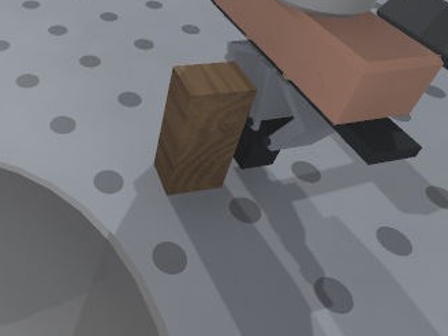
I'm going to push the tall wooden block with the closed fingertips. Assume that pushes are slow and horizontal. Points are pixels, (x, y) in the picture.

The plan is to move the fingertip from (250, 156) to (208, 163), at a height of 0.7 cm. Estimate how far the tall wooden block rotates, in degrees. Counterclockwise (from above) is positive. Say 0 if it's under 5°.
0
